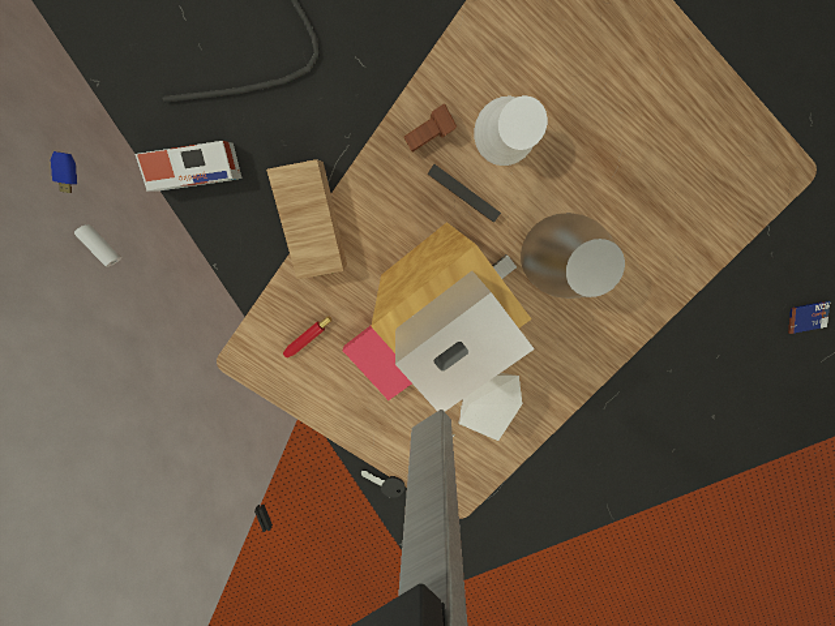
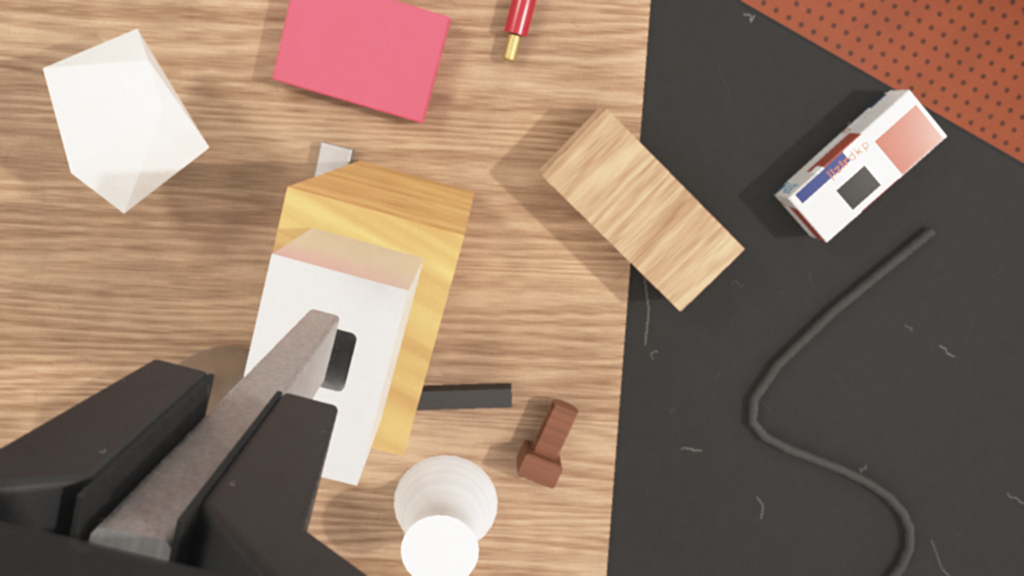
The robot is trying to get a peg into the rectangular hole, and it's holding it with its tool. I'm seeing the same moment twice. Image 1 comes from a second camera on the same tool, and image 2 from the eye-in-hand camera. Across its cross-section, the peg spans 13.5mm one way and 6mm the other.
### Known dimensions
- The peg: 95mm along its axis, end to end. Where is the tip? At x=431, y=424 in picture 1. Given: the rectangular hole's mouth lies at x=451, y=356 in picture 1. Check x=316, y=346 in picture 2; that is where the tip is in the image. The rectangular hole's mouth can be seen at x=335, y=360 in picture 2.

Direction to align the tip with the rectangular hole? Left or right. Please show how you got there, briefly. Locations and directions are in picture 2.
Tip at x=316, y=346, rectangular hole at x=335, y=360
Gap along the axis ≈ 36.7 mm
Pushed straight in, it lands at x=349, y=302
Its miss has a component of 16.5 px right
Scale that way ≈ 4.33 px/mm
Offset = 16.5 / 4.33 = 3.8 mm
So: left
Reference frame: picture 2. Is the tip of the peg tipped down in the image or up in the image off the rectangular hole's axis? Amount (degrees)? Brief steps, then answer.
Tip at x=316, y=346
50 mm back along its center line: x=253, y=429
If it were straight, that would be at x=234, y=453
The difference has a component of 23.0 px up in the image
At about 7.34 px/mm, that's 23.0 / 7.34 = 3.1 mm
Its tail end leans asin(3.1 / 50) = 4° that way, so its tip points down in the image
So: 4 degrees down
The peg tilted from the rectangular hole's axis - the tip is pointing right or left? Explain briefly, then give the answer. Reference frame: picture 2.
Tip at x=316, y=346
50 mm back along its center line: x=253, y=429
If it were straight, that would be at x=234, y=453
The difference has a component of 20.2 px right
At about 7.84 px/mm, that's 20.2 / 7.84 = 2.6 mm
Its tail end leans asin(2.6 / 50) = 3° that way, so its tip points left
So: left
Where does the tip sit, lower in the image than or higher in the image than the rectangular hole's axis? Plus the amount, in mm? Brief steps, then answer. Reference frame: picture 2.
Tip at x=316, y=346, rectangular hole at x=335, y=360
Gap along the axis ≈ 36.7 mm
Pushed straight in, it lands at x=349, y=302
Its miss has a component of 57.6 px up in the image
Scale that way ≈ 4.17 px/mm
Offset = 57.6 / 4.17 = 13.8 mm
So: 13.8 mm higher
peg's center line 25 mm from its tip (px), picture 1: x=431, y=476
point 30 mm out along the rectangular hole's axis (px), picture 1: x=461, y=391
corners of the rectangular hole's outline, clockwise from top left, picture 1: x=431, y=360, x=460, y=339, x=470, y=352, x=442, y=372
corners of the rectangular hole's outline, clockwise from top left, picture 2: x=327, y=326, x=358, y=334, x=343, y=393, x=312, y=385
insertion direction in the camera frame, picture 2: [-0.02, -0.21, 0.98]
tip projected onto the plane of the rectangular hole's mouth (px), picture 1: x=424, y=375
